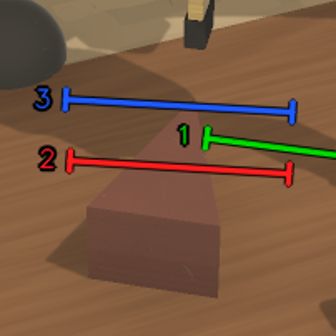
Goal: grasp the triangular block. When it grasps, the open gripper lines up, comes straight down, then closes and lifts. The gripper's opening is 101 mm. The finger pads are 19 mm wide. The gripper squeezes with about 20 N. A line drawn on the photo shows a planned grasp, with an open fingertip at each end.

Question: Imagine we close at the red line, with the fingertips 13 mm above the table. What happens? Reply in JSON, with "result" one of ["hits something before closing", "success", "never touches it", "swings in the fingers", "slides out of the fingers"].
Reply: {"result": "success"}
